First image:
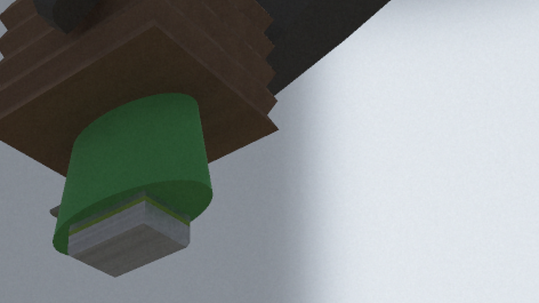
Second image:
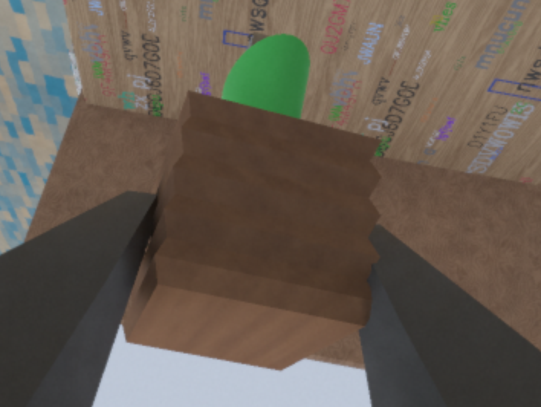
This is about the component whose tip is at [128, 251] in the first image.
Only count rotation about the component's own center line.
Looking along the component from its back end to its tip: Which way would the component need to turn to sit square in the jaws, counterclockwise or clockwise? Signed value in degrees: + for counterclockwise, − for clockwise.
11
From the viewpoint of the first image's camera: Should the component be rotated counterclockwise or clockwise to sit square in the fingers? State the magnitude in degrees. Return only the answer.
Clockwise, 11°
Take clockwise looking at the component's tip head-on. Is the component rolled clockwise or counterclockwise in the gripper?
Counterclockwise
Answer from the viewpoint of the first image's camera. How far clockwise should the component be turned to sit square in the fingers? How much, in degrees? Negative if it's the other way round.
11
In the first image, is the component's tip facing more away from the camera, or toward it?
Toward
